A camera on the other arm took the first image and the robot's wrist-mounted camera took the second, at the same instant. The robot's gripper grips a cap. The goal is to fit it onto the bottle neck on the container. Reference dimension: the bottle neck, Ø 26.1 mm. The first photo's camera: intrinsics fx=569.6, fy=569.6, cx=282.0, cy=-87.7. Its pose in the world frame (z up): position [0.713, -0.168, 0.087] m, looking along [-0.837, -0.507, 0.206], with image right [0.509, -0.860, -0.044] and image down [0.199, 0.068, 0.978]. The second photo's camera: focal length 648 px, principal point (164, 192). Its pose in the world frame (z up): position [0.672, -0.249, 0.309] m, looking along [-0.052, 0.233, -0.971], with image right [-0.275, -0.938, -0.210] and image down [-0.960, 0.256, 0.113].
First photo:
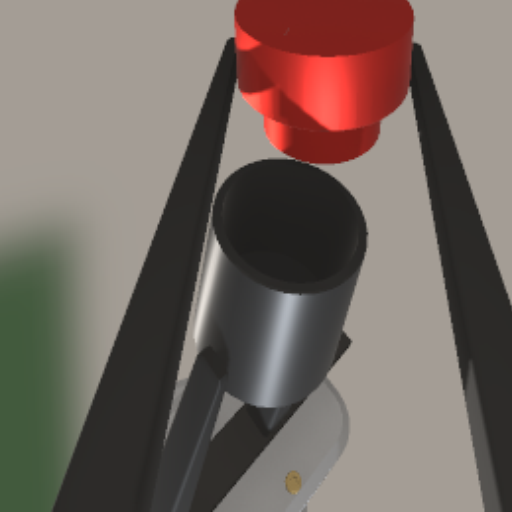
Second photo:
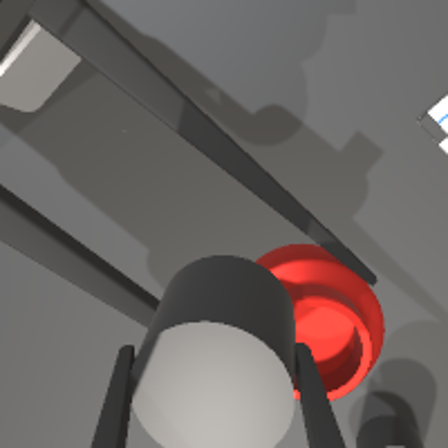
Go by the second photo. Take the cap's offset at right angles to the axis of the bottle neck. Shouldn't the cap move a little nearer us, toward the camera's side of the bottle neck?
No

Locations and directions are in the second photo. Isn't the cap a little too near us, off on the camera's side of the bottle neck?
Yes

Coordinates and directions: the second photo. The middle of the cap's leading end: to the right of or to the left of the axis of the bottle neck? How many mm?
Left, 18.5 mm

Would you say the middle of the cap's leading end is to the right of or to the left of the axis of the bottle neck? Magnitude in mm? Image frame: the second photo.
Left, 18.5 mm

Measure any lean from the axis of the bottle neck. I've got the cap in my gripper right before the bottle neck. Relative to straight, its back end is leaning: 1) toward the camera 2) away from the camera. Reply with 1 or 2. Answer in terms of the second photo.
2

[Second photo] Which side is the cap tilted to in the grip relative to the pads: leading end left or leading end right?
Right
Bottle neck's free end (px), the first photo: (321, 124)
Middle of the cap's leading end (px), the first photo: (290, 216)
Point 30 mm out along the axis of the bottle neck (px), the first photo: (320, 227)
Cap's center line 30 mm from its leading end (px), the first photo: (265, 322)
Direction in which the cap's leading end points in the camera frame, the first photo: [0.17, -0.93, -0.34]
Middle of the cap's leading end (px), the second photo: (226, 316)
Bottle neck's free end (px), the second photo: (315, 350)
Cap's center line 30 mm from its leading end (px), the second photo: (210, 394)
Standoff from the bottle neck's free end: 4.4 mm
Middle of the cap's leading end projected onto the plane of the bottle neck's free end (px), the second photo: (226, 310)
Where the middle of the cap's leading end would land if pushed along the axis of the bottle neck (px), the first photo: (290, 198)

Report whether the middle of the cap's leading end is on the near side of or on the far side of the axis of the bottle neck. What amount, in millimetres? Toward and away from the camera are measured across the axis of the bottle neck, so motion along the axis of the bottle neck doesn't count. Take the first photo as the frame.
Near side, 21.7 mm
